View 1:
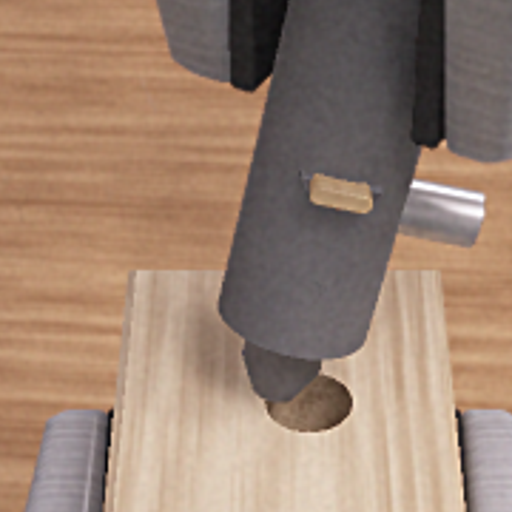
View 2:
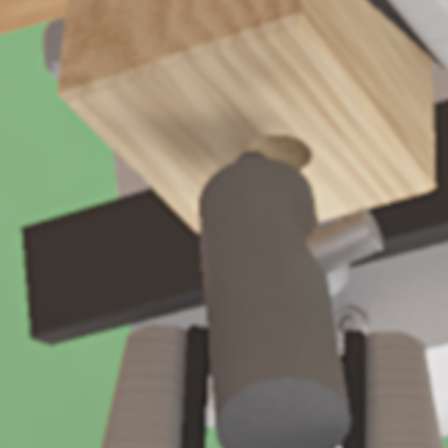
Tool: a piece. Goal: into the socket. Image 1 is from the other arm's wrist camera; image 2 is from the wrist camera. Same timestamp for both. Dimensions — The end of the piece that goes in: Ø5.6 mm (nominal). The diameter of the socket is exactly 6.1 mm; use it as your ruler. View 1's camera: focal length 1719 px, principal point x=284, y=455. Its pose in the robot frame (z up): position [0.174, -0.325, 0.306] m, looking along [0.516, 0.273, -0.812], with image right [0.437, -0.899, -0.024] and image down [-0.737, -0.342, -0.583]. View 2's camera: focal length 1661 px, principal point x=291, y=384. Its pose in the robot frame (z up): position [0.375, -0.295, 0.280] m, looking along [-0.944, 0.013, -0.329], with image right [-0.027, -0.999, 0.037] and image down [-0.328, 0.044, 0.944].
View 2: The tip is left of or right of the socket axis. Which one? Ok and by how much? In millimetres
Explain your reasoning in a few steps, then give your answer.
Tip at x=251, y=164, socket at x=279, y=154
Gap along the axis ≈ 0.6 mm
Pushed straight in, it lands at x=252, y=158
Its miss has a component of 26.7 px left
Scale that way ≈ 10.99 px/mm
Offset = 26.7 / 10.99 = 2.4 mm
Answer: Left, 2.4 mm
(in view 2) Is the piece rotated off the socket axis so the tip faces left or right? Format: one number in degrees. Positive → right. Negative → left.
-6
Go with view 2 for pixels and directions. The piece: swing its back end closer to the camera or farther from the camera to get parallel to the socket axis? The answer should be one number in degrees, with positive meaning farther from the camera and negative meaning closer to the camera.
17
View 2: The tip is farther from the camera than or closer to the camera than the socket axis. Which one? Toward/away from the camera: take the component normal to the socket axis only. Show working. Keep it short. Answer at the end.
View 2: tip at x=251, y=164, socket at x=279, y=154
View 1: tip at x=273, y=390, socket at x=308, y=402
Let g be the gap along the axis, d the offset away from view 2's camera, and s the offset to the right in view 2
s ≈ -2.4 mm
In view 2 it looks 0.9 mm out along the axis: 0.81 g + 0.59 d + 0.01 s = 0.9
In view 1 it looks 0.8 mm out along the axis: 0.73 g - 0.6 d - 0.32 s = 0.8
Solving: g = 0.6 mm, d = 0.7 mm
Answer: Farther
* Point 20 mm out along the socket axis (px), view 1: x=312, y=165
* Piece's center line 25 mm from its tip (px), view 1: x=362, y=54
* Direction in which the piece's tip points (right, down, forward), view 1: [-0.23, 0.82, 0.53]
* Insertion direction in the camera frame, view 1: [0.00, 0.71, 0.70]
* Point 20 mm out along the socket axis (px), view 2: x=273, y=346
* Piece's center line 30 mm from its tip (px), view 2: x=279, y=399
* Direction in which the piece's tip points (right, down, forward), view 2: [-0.09, -0.71, 0.70]
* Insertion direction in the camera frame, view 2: [0.02, -0.88, 0.47]
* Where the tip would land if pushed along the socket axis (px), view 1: x=273, y=397
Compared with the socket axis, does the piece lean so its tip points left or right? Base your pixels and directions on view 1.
Left
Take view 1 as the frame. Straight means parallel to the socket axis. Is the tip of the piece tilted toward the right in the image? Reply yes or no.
no
